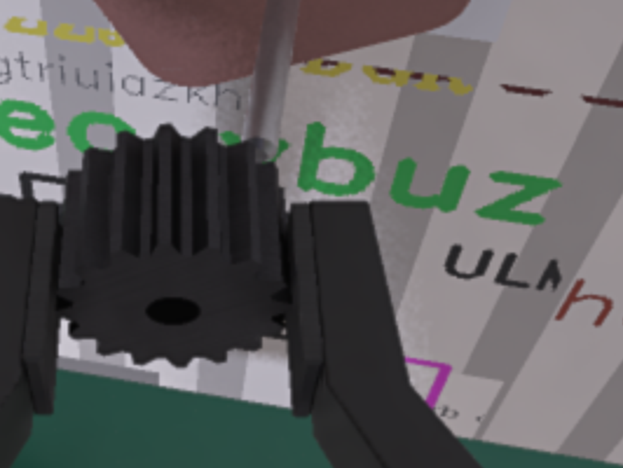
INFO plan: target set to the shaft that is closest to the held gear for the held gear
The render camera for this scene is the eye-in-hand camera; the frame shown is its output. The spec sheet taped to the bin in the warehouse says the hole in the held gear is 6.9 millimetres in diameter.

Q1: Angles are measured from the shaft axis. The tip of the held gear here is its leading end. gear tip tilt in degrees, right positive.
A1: -9.8
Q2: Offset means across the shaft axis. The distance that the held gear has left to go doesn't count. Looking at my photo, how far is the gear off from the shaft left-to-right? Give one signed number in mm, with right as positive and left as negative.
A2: -10.3 mm
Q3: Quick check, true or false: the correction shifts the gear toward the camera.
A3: False
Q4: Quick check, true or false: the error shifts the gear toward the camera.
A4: True
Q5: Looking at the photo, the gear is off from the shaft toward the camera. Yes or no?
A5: Yes
